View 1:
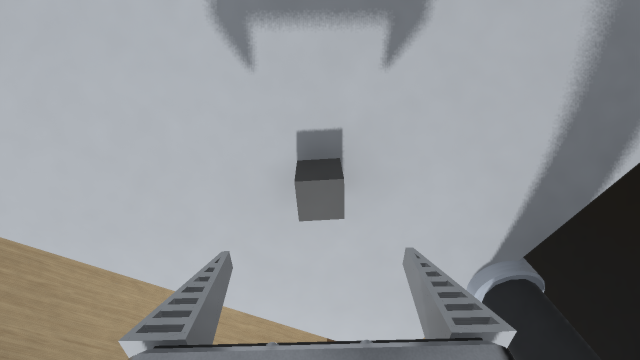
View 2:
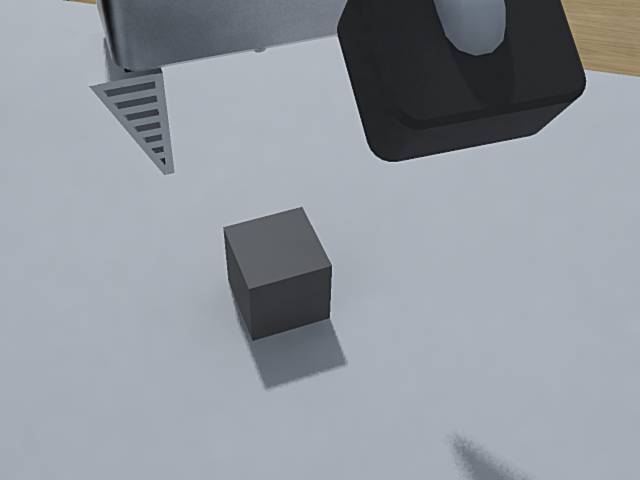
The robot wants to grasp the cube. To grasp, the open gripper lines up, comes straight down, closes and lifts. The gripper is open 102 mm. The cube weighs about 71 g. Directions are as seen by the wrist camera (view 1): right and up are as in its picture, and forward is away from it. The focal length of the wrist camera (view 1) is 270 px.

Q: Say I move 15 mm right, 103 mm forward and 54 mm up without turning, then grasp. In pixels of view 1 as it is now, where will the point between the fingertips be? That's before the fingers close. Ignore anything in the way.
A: (334, 171)

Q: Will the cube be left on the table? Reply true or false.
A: false
